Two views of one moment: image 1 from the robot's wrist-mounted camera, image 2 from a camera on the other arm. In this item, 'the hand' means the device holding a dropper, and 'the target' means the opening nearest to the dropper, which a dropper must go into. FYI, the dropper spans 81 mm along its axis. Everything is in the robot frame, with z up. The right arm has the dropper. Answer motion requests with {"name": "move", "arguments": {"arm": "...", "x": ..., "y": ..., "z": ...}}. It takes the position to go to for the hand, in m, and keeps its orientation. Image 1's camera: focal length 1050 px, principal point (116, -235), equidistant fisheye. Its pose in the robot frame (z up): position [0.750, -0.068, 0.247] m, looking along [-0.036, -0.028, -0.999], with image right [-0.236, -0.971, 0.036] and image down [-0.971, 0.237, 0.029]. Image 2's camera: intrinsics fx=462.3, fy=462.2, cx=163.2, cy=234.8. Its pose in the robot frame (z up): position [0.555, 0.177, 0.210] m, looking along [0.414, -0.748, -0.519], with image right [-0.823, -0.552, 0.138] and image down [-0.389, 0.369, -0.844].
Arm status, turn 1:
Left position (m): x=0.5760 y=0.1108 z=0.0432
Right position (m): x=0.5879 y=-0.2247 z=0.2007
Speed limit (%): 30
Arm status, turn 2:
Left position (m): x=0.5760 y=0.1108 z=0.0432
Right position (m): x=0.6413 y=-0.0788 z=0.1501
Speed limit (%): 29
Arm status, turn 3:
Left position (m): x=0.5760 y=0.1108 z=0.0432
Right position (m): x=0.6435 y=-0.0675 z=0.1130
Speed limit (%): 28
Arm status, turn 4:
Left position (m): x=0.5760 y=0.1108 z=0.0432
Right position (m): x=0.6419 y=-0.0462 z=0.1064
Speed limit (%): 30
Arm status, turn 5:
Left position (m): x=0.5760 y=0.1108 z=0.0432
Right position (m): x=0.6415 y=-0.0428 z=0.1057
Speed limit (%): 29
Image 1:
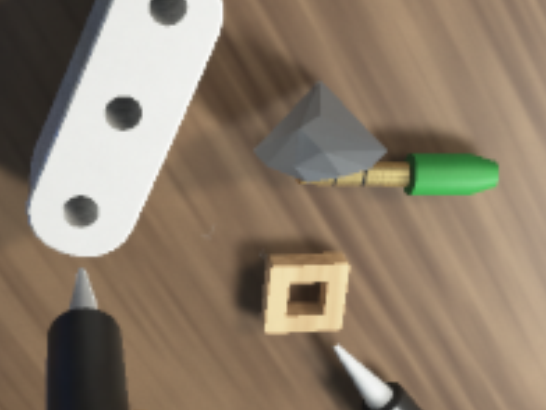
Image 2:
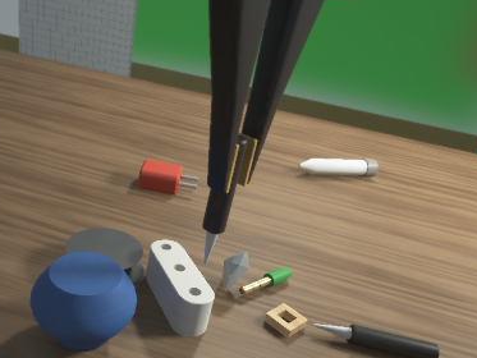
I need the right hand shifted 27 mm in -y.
{"name": "move", "arguments": {"arm": "right", "x": 0.6415, "y": -0.0698, "z": 0.1057}}

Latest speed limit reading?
29%
